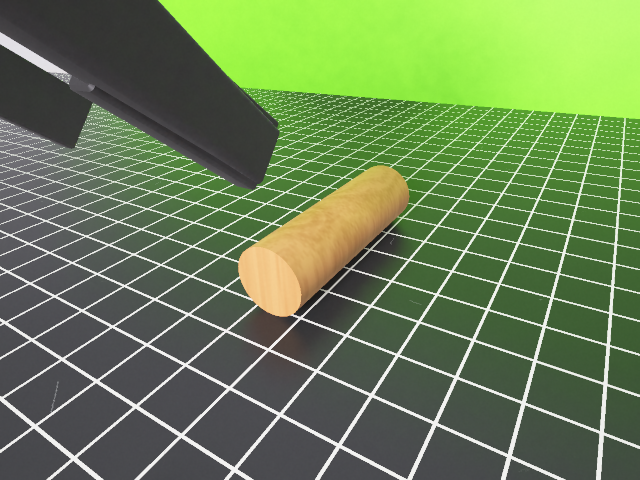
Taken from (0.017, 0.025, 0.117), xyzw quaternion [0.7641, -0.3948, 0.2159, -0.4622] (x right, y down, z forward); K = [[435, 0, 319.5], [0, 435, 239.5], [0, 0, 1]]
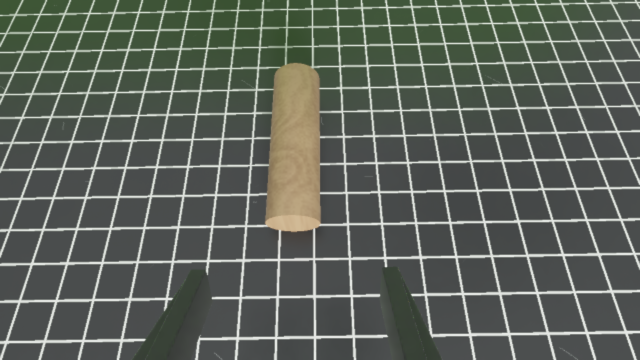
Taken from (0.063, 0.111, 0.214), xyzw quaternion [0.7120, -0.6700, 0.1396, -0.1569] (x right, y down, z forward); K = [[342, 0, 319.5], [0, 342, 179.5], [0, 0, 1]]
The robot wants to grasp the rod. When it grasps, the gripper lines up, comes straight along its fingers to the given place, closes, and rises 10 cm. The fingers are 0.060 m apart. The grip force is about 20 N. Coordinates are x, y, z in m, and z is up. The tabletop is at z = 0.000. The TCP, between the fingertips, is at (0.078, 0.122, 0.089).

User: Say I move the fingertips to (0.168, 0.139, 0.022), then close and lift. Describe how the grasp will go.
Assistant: It's held firmly, and lifts cleanly.

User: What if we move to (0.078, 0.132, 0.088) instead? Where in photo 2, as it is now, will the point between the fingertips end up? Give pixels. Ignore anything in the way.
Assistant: (266, 283)

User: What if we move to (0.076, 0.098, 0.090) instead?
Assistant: (364, 294)

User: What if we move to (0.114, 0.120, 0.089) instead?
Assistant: (307, 189)

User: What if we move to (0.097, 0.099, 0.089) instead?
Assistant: (360, 234)
